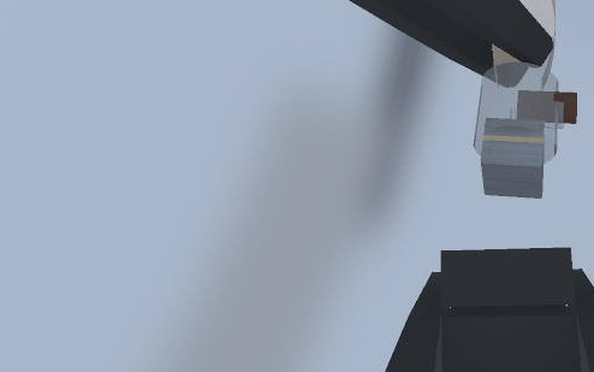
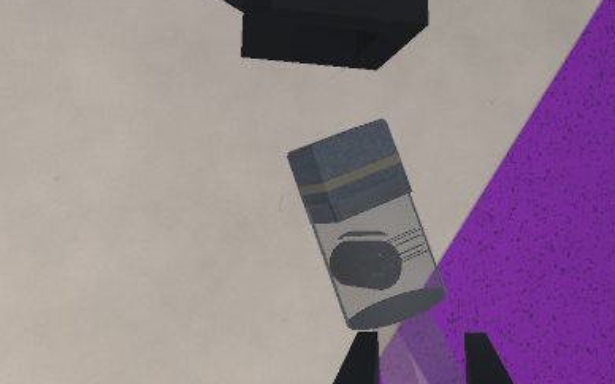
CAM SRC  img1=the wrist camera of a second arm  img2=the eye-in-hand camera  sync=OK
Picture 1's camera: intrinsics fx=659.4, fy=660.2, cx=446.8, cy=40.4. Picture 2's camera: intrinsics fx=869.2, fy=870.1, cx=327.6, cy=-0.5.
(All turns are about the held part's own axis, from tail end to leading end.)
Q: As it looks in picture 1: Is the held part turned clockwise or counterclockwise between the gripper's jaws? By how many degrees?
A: Counterclockwise, 26 deg
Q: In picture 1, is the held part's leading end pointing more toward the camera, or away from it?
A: Toward
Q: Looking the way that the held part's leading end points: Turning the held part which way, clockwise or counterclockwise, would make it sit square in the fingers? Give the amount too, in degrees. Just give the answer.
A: Counterclockwise, 26 deg
